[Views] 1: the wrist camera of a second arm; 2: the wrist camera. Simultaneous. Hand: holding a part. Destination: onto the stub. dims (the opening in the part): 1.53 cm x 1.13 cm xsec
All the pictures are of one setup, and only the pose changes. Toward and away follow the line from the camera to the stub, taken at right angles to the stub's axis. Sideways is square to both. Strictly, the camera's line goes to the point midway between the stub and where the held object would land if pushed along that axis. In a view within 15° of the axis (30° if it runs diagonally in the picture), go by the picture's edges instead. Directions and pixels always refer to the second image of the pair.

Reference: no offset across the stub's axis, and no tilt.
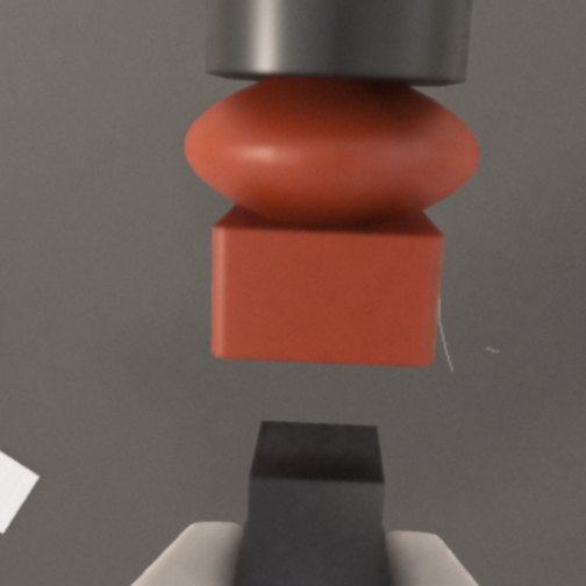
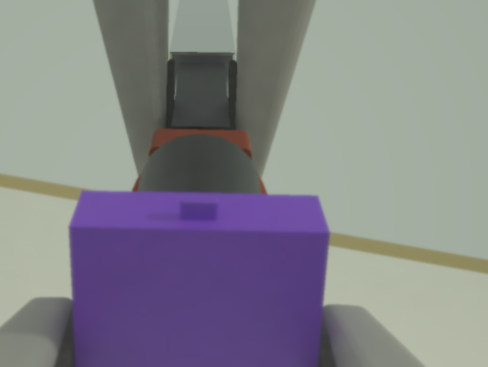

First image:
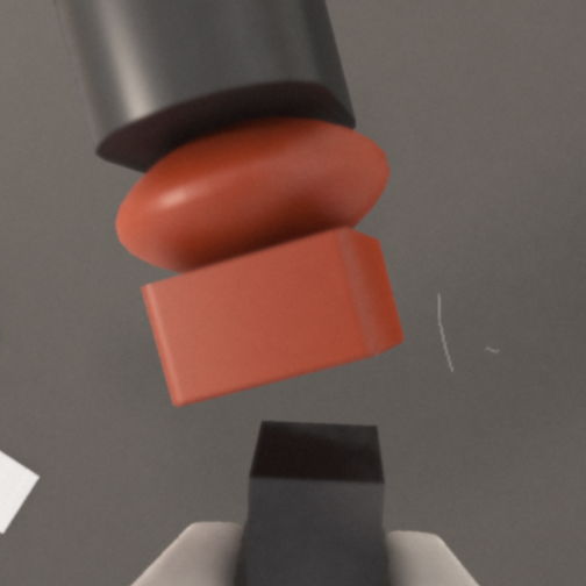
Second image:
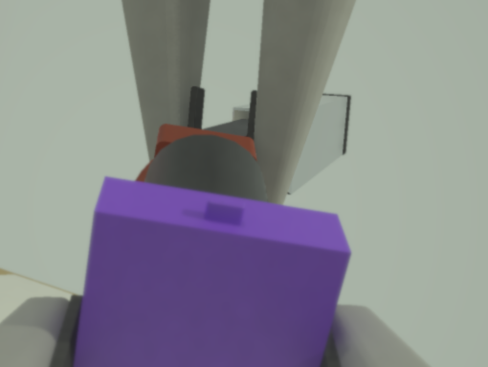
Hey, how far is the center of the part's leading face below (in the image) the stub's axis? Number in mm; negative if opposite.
0.9
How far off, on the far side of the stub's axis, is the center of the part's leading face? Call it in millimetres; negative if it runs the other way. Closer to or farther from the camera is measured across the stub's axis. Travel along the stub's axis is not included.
-1.6
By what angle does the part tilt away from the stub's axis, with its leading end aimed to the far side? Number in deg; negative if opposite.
10
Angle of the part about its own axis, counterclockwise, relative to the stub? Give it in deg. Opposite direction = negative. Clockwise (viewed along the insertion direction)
-9
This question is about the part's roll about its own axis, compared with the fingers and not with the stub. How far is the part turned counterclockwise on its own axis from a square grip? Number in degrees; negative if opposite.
-9
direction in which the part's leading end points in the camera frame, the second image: [0.05, -0.40, 0.91]

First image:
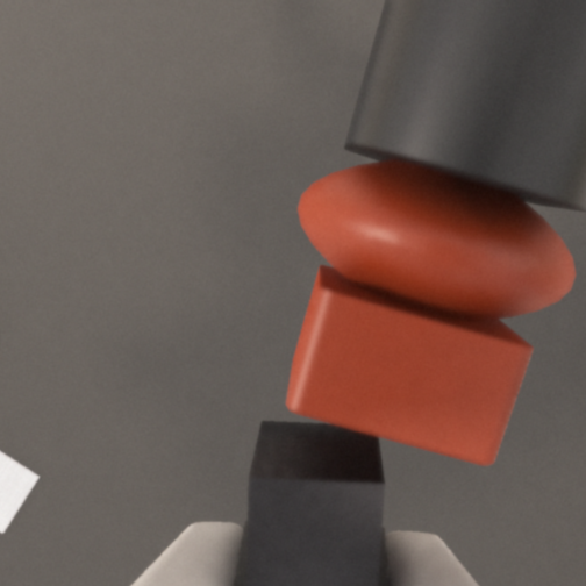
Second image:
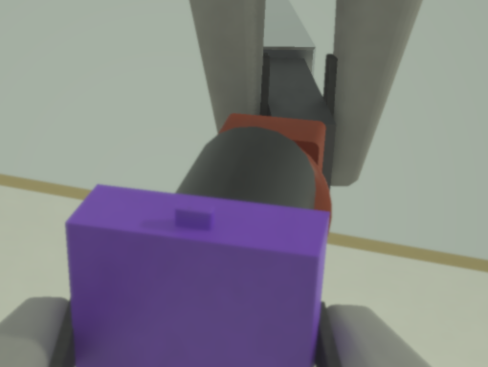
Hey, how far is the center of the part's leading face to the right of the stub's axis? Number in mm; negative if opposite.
-5.1
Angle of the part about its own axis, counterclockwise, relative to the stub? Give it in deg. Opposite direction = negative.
0
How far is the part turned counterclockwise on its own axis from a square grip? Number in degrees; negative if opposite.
0
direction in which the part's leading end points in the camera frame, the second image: [0.28, -0.44, 0.85]

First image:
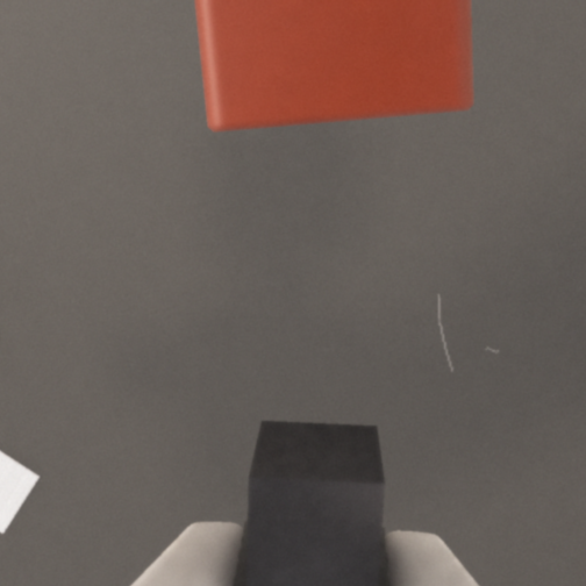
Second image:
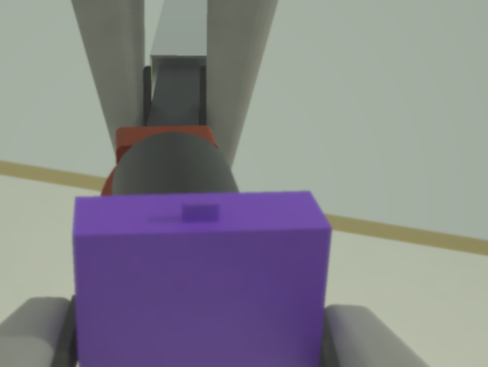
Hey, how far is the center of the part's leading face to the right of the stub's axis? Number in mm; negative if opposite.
-1.3
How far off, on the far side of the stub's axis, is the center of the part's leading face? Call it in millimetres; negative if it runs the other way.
-6.8
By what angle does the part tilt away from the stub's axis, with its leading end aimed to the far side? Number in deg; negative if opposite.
1
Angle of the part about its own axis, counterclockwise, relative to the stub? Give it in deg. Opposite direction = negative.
-1
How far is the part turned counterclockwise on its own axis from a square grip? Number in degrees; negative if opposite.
0
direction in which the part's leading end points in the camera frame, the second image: [-0.07, -0.41, 0.91]
